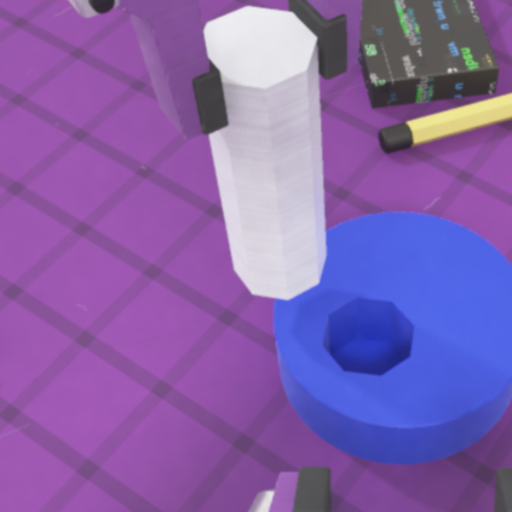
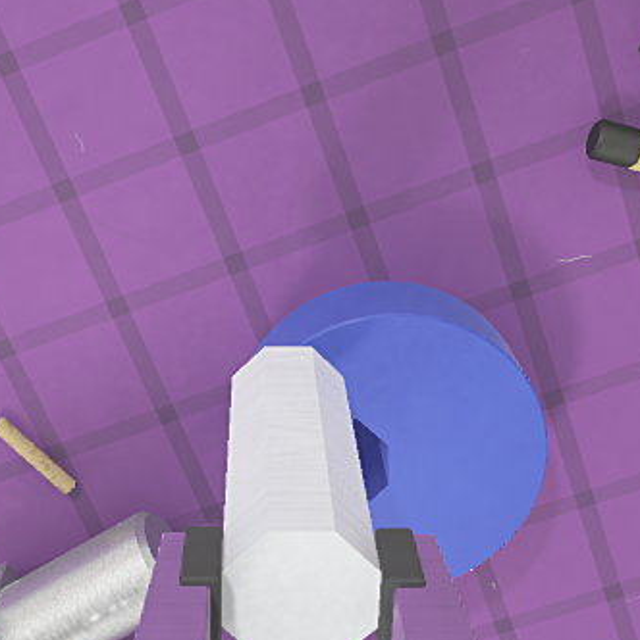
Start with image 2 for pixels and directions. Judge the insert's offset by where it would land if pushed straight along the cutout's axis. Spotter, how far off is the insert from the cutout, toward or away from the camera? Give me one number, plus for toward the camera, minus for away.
+29.7 mm
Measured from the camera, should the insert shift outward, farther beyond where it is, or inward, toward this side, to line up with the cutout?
Outward
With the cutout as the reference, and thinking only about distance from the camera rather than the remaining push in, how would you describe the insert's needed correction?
Further from the camera
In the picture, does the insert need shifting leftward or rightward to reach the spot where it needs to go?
It needs shifting rightward.
